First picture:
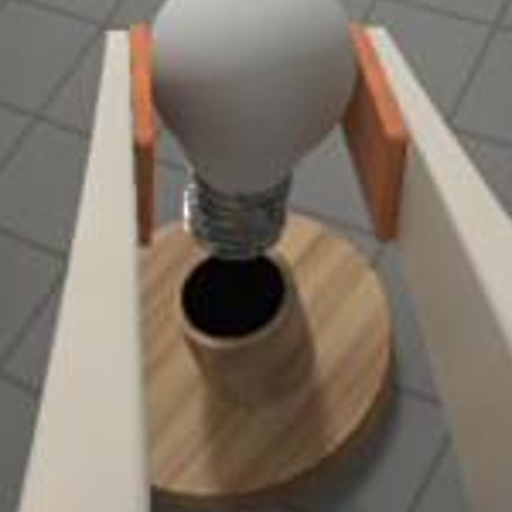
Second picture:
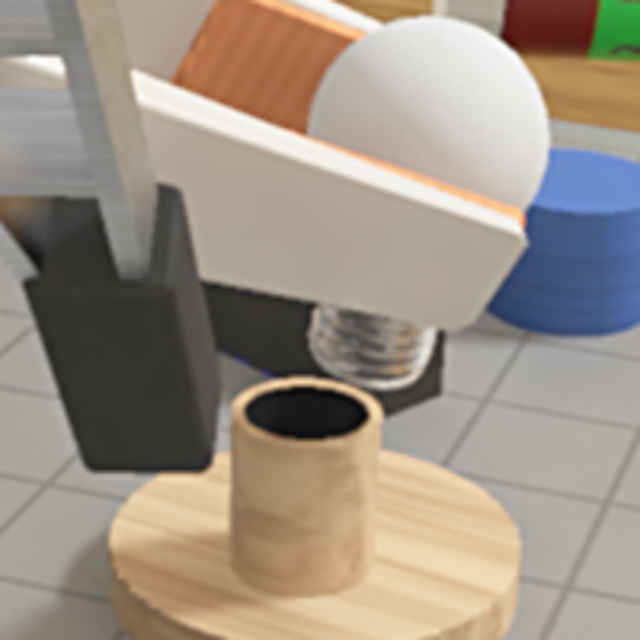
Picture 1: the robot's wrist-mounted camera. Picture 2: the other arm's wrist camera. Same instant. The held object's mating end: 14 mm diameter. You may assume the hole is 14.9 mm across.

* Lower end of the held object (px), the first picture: [235, 222]
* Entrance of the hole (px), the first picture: [232, 293]
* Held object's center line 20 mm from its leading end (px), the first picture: [245, 120]
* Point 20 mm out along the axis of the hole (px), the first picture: [203, 216]
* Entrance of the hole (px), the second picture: [307, 412]
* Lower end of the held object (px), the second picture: [366, 353]
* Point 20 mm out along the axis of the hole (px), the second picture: [313, 253]
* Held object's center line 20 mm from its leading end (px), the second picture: [407, 213]
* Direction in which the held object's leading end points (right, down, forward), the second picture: [-0.27, 0.77, 0.58]
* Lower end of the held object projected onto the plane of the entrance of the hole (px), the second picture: [363, 417]
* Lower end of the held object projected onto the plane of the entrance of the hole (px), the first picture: [246, 253]
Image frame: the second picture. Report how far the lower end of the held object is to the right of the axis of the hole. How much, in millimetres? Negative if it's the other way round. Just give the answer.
6.6
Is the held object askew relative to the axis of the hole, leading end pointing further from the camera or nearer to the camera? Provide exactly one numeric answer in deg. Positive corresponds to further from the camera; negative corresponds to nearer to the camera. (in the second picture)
13
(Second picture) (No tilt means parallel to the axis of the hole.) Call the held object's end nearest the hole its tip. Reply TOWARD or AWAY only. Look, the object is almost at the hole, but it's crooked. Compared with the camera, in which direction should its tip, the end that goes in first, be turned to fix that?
TOWARD
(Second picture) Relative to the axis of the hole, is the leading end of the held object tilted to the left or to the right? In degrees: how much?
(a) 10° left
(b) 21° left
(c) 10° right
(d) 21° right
a
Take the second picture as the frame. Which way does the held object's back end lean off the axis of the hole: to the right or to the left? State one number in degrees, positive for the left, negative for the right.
-10
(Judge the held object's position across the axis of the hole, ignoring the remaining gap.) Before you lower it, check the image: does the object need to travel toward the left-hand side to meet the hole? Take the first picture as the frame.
Yes
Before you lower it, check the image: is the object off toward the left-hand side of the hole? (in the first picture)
No
